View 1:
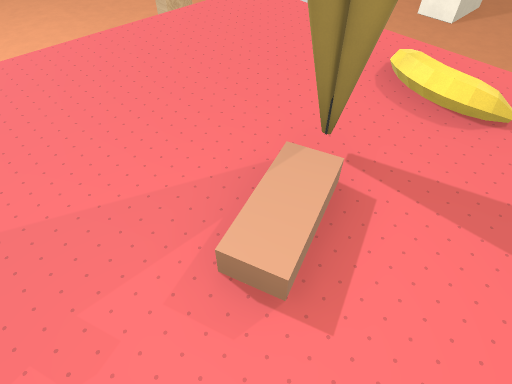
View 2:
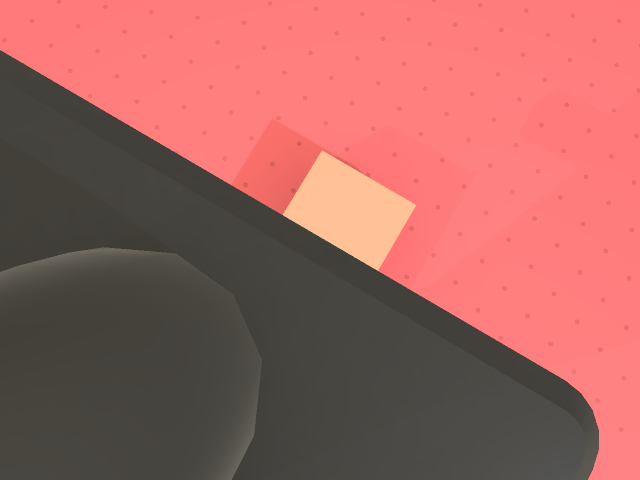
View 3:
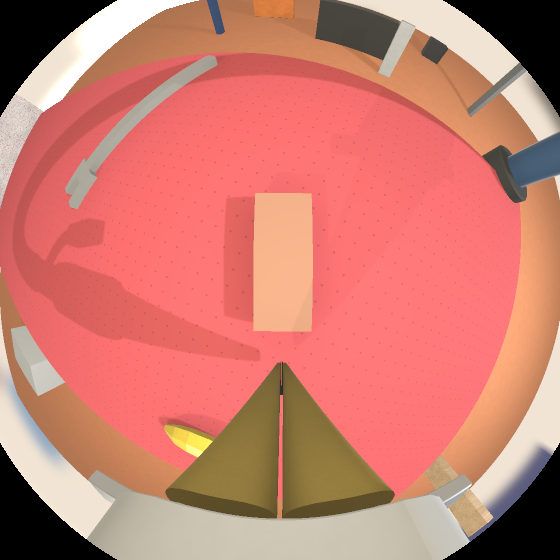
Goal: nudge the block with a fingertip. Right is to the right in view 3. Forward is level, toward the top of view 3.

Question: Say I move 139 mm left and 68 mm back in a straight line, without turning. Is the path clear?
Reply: Yes
